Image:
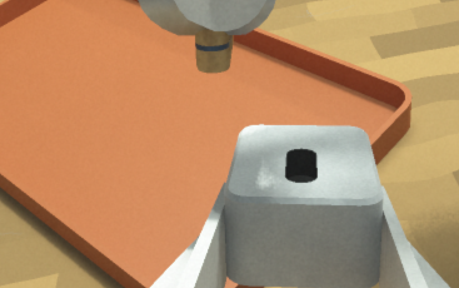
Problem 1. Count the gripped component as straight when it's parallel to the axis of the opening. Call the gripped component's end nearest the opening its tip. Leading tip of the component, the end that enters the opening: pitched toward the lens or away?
Away
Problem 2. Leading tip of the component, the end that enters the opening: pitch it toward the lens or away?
Toward the lens
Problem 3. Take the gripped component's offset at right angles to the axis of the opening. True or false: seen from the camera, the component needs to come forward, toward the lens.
False
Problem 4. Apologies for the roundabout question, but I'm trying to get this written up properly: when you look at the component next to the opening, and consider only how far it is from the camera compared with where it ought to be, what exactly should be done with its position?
Move it farther from the camera
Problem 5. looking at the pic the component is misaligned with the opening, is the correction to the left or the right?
to the right
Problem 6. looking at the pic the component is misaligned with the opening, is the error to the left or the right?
to the left
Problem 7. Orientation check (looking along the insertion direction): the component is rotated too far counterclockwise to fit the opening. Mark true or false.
True
